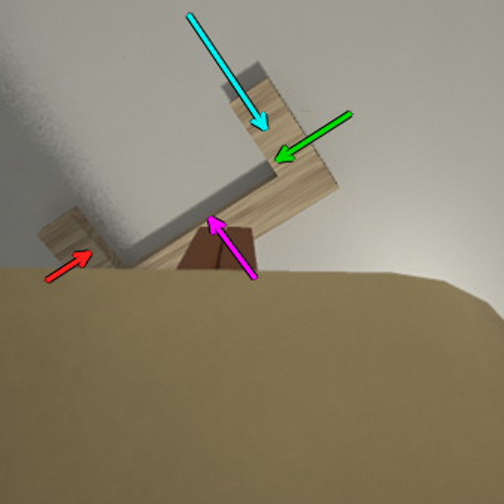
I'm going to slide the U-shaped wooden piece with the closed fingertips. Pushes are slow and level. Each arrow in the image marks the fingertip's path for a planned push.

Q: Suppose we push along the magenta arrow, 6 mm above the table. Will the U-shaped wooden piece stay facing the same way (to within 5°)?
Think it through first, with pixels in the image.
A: The push goes from (254, 277) to (211, 219).
In the image, it goes mostly up.
The center of mass is at (197, 222).
The push's line passes right of the center of mass.
Pushing up, right of the center of mass, turns it counterclockwise.
Answer: No.
